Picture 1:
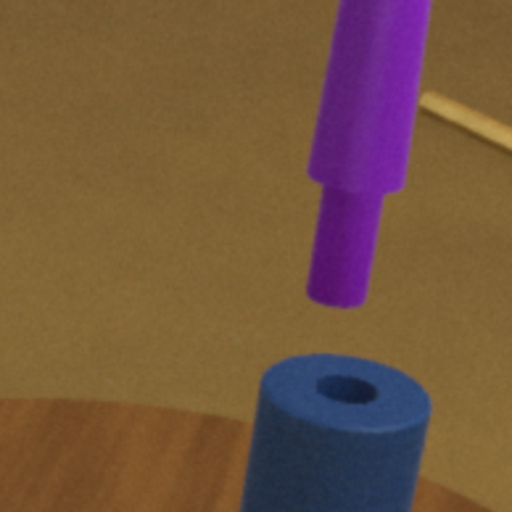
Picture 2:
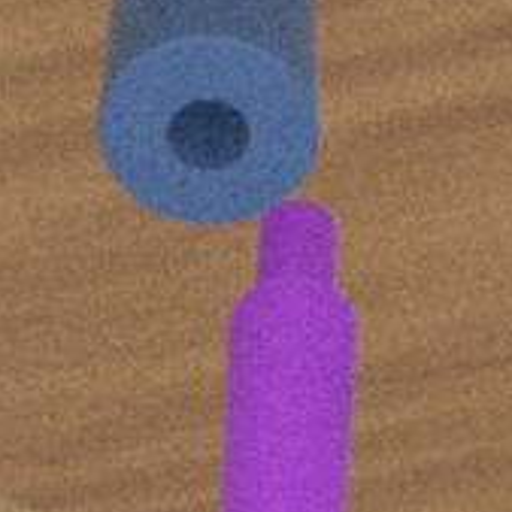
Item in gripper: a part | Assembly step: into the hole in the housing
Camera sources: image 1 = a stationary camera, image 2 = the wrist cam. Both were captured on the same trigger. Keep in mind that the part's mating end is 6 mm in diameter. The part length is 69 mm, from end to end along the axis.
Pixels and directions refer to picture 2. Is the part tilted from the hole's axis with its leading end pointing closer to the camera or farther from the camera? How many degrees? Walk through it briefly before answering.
Leading end at (298, 230)
30 mm back along its center line: (283, 491)
If it were straight, that would be at (302, 483)
The difference has a component of 8.1 px farther from the camera
At about 11.37 px/mm, that's 8.1 / 11.37 = 0.7 mm
Its back end leans asin(0.7 / 30) = 1° that way, so its leading end points closer to the camera
Answer: 1° closer
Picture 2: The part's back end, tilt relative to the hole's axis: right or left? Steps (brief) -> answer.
Leading end at (298, 230)
30 mm back along its center line: (283, 491)
If it were straight, that would be at (302, 483)
The difference has a component of 19.0 px left
At about 14.97 px/mm, that's 19.0 / 14.97 = 1.3 mm
Its back end leans asin(1.3 / 30) = 2° that way, so its leading end points right
Answer: Left
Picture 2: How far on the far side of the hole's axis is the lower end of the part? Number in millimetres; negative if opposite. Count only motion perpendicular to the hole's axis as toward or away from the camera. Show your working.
Picture 2: leading end at (298, 230), hole at (208, 135)
Picture 1: leading end at (335, 297), hole at (346, 389)
Let g be the gap along the axis, d the offset away from picture 2's camera, and s the offset to the right in picture 2
s ≈ 7.2 mm
In picture 2 it looks 6.9 mm out along the axis: 0.53 g + 0.85 d - 0.03 s = 6.9
In picture 1 it looks 8.8 mm out along the axis: 0.91 g + 0.13 d - 0.39 s = 8.8
Solving: g = 12.7 mm, d = 0.5 mm
Answer: 0.5
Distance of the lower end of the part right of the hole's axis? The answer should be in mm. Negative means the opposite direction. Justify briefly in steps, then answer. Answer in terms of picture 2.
Leading end at (298, 230), hole at (208, 135)
Gap along the axis ≈ 12.7 mm
Pushed straight in, it lands at (297, 142)
Its miss has a component of 88.8 px right
Scale that way ≈ 12.3 px/mm
Offset = 88.8 / 12.3 = 7.2 mm
Answer: 7.2
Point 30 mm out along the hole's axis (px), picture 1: (397, 113)
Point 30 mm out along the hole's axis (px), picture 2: (199, 360)
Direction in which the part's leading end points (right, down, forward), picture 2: [0.02, -0.62, 0.78]
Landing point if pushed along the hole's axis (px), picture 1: (314, 411)
